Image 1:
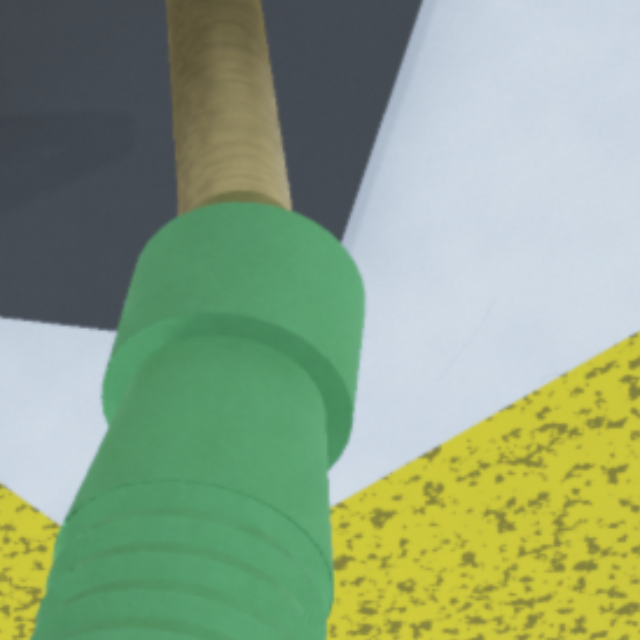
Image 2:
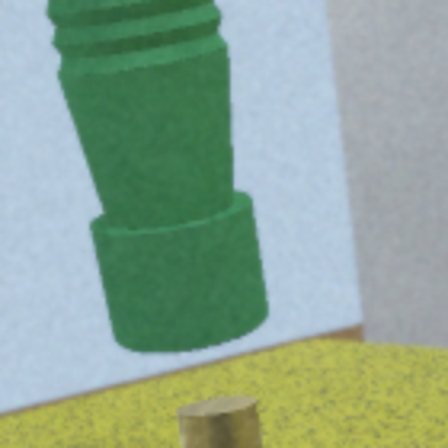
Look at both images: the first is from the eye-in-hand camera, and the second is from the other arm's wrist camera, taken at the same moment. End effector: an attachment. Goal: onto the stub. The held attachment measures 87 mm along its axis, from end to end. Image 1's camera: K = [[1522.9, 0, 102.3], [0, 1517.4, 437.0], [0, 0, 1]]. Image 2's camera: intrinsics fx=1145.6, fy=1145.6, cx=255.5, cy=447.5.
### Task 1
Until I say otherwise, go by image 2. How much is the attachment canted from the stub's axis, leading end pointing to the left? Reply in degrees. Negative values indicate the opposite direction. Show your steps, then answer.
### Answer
Leading end at (191, 325)
30 mm back along its center line: (152, 112)
If it were straight, that would be at (159, 109)
The difference has a component of 6.5 px to the left
At about 7.42 px/mm, that's 6.5 / 7.42 = 0.9 mm
Its tail end leans asin(0.9 / 30) = 2° that way, so its leading end points to the right
Final answer: -2
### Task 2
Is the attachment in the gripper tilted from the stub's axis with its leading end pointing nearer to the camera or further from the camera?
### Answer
further
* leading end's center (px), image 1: (248, 297)
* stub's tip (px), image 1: (237, 237)
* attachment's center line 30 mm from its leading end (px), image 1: (203, 518)
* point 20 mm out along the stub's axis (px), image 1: (251, 365)
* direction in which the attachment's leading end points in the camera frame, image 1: [0.19, -0.68, 0.71]
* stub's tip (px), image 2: (216, 405)
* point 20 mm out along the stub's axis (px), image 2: (196, 268)
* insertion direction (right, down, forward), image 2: [0.14, 0.96, 0.24]
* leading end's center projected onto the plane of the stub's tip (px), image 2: (204, 406)
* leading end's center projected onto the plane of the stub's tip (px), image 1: (240, 223)
